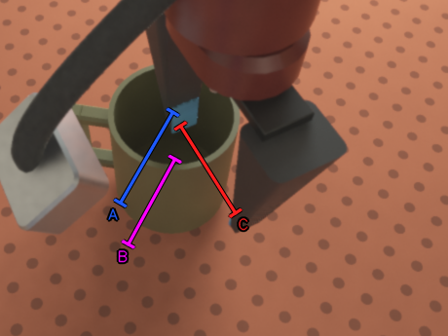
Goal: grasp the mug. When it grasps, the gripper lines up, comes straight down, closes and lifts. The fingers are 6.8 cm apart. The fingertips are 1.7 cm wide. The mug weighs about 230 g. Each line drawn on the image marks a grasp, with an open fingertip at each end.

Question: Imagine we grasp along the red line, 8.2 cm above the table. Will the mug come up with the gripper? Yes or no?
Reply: Yes
